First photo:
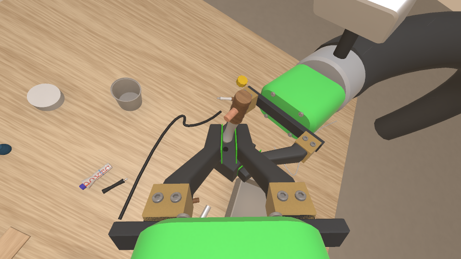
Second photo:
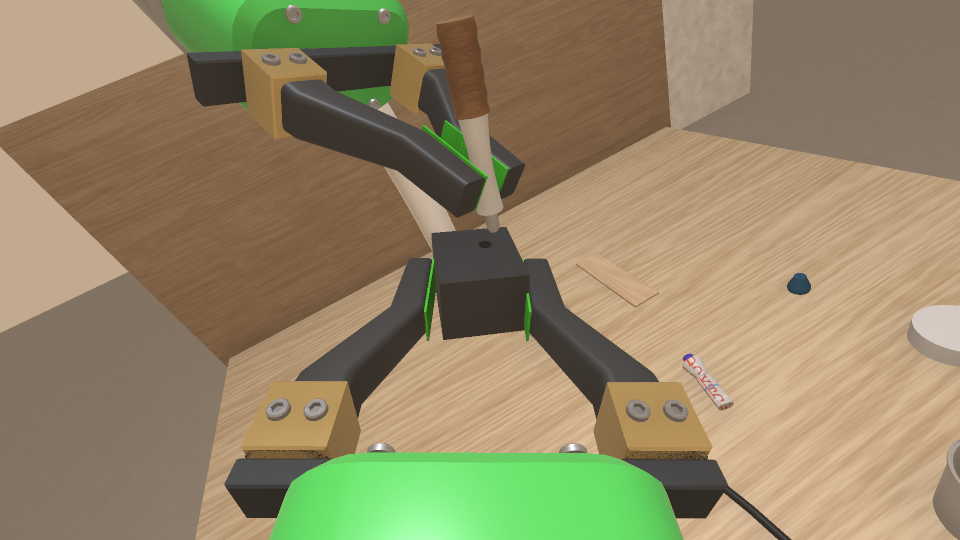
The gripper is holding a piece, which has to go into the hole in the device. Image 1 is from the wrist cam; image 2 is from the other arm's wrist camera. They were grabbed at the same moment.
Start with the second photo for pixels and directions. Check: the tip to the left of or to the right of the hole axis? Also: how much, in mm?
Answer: right, 2.8 mm
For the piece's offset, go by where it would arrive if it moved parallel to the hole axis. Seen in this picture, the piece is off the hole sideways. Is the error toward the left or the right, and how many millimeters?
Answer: Toward the right, 2.8 mm
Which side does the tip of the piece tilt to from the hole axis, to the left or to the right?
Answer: right
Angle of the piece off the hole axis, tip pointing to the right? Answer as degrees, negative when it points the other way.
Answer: 10
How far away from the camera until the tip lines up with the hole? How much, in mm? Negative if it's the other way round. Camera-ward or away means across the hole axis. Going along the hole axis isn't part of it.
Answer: 1.9
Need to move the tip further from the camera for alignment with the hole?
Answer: yes
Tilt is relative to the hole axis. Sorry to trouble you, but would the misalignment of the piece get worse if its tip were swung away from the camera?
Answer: Yes
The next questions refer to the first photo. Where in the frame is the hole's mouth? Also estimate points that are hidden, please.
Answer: (225, 149)
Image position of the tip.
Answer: (225, 141)
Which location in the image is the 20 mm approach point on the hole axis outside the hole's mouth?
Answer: (226, 135)
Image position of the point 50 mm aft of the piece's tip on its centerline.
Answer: (240, 105)
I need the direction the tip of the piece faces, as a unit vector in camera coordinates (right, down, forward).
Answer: [-0.19, 0.47, 0.86]
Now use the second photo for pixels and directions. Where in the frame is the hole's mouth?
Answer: (485, 244)
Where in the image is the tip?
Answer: (493, 230)
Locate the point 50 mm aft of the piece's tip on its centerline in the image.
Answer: (462, 59)
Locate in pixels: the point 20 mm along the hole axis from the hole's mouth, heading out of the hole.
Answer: (485, 187)
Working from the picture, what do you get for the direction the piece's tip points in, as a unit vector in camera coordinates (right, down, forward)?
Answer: [0.18, 0.80, 0.58]
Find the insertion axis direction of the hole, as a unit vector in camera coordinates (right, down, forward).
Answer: [0.00, 0.83, 0.56]
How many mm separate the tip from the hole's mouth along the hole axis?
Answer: 6.4 mm
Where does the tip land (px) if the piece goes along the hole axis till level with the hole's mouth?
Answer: (493, 247)
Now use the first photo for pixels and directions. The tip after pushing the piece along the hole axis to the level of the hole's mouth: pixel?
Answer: (225, 145)
